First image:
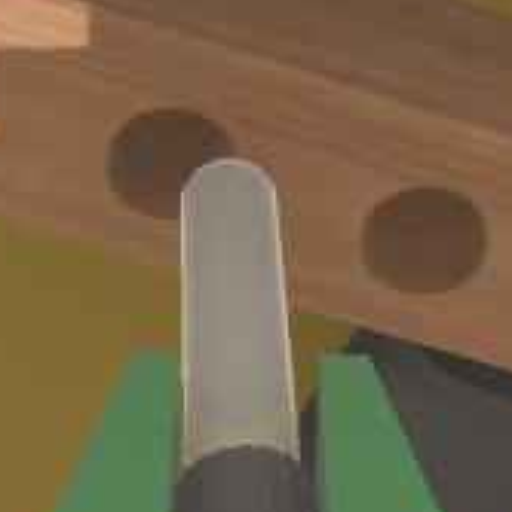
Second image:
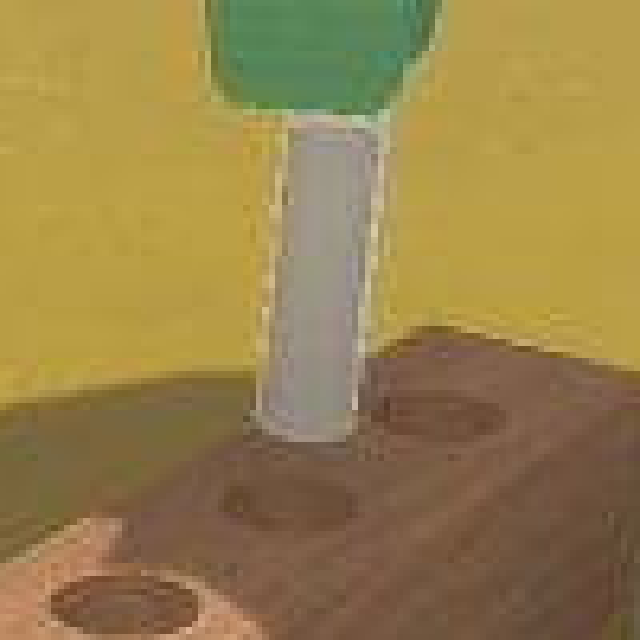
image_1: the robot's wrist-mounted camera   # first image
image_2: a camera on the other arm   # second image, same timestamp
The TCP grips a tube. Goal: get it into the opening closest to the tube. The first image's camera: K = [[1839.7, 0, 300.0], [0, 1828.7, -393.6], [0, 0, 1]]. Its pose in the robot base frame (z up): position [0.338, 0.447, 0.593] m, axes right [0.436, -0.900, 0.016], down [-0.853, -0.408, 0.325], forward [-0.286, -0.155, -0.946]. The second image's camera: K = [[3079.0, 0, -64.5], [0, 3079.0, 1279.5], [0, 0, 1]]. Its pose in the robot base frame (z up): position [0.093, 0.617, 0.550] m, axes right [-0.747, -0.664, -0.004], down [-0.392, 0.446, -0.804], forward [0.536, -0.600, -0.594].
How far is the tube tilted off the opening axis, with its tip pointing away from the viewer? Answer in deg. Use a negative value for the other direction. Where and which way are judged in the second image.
-3

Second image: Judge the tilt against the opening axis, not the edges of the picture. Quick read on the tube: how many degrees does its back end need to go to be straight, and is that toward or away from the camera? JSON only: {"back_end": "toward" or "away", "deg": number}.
{"back_end": "toward", "deg": 3}

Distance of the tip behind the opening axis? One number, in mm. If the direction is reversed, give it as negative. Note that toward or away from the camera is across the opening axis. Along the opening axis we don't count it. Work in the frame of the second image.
5
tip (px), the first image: (228, 194)
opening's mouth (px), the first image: (171, 164)
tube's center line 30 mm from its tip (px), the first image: (241, 448)
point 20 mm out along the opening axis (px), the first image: (159, 310)
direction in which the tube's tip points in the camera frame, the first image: [-0.07, -0.35, 0.93]
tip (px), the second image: (303, 426)
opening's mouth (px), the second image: (290, 504)
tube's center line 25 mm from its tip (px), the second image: (334, 125)
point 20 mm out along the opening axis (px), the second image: (306, 271)
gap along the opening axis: 5 mm
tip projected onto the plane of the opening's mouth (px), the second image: (300, 480)
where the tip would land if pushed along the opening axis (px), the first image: (229, 162)
